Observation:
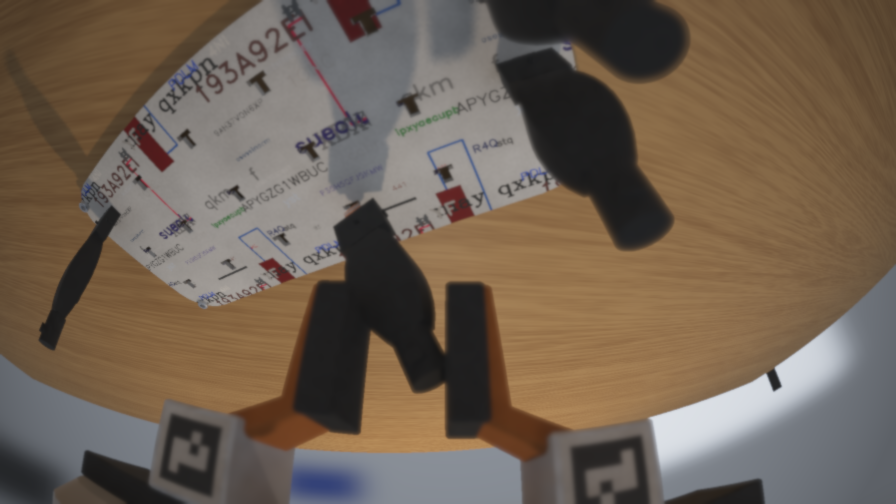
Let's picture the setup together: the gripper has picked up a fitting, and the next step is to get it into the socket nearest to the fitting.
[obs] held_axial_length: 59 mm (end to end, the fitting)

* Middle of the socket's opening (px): (354, 209)
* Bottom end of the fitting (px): (354, 209)
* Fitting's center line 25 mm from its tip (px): (377, 262)
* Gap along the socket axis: 1.6 mm
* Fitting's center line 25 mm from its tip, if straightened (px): (346, 278)
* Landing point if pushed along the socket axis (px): (354, 205)
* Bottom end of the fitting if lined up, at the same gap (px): (354, 213)
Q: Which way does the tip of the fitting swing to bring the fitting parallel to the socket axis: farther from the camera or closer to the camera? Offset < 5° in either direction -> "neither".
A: Closer
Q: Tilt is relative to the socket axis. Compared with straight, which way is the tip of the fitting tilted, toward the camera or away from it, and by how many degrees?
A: Away from the camera, 13.6°
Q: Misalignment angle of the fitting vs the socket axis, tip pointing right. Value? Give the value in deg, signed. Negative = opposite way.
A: -16.1
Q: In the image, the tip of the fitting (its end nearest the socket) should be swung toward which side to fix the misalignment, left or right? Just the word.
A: right
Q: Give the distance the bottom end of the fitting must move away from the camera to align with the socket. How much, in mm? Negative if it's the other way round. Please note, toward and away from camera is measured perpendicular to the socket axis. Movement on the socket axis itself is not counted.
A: 1.5
